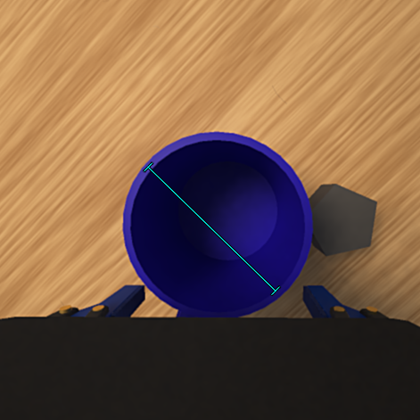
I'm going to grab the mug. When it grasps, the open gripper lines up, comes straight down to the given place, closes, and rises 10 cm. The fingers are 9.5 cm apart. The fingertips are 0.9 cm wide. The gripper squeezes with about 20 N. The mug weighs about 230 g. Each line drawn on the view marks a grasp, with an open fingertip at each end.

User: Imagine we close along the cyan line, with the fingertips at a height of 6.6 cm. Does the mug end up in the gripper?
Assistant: Yes.
